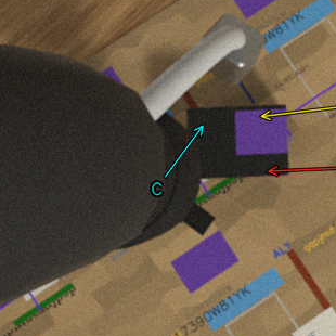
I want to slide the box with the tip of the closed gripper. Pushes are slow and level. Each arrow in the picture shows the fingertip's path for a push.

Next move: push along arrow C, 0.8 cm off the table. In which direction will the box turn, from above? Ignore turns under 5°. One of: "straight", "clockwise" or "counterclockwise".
clockwise

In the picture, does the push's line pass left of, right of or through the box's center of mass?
Left of it

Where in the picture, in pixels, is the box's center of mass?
(239, 143)

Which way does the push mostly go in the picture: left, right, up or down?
up

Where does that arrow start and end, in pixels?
From (165, 176) to (202, 126)
